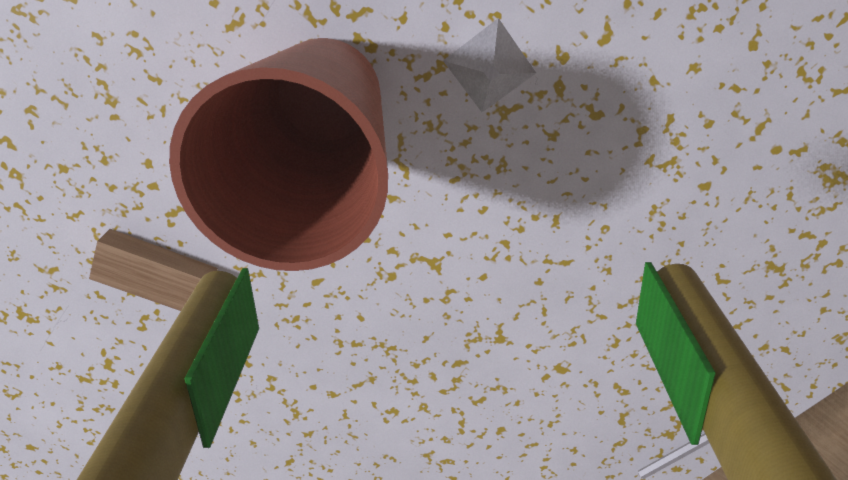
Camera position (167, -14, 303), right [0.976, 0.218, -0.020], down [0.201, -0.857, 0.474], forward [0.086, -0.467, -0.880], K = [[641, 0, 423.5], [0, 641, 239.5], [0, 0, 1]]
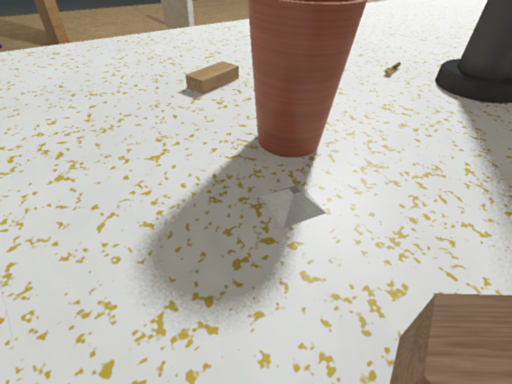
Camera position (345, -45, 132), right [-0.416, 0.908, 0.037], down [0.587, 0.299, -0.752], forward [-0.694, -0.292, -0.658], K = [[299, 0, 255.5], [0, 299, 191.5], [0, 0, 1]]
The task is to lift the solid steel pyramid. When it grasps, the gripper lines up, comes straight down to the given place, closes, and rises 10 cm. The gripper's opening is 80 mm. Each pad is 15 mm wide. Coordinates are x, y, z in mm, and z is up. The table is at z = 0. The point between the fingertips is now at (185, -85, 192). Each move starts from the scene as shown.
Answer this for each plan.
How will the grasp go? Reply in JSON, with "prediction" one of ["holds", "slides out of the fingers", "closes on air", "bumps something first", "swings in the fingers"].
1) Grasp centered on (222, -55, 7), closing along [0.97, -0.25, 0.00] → {"prediction": "closes on air"}
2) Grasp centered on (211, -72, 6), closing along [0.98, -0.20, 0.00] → {"prediction": "slides out of the fingers"}
